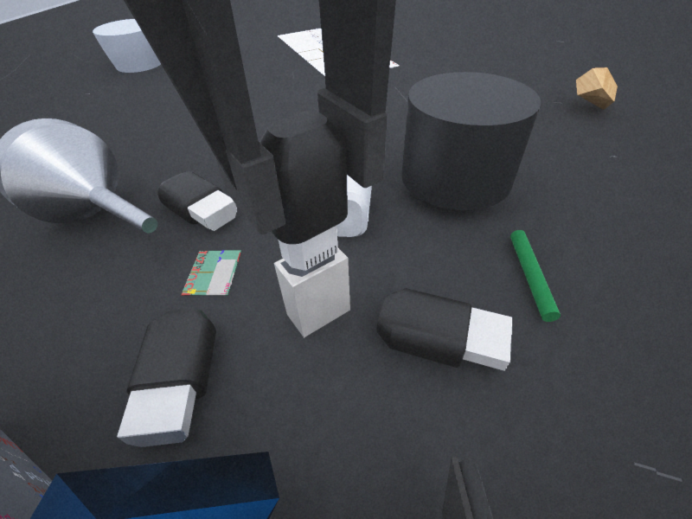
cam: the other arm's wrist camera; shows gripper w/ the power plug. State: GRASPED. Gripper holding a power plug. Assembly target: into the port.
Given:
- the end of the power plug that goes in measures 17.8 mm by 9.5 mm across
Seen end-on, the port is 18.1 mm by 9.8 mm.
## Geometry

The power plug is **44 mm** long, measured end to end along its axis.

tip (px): (313, 253)
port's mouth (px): (310, 259)
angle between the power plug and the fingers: 0.0°
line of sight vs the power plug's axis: 44.0°
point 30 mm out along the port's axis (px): (299, 184)
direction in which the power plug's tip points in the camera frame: [0.02, 0.68, 0.74]

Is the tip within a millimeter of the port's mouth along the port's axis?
no
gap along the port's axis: 5 mm
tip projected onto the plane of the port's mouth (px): (315, 264)

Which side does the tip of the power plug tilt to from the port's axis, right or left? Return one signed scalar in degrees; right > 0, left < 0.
-0.6

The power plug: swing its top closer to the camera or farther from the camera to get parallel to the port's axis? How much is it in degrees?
farther, 1.2°

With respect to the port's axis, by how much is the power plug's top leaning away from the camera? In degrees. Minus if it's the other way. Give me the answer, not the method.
-1.2

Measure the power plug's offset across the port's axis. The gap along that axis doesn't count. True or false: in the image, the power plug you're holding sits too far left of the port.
False

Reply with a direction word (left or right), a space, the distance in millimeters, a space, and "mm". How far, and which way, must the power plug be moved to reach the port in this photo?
left 1 mm

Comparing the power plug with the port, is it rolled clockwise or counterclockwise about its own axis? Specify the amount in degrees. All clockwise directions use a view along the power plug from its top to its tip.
counterclockwise, 2.2°

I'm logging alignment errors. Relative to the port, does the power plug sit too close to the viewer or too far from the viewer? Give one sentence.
It sits too close to the viewer.
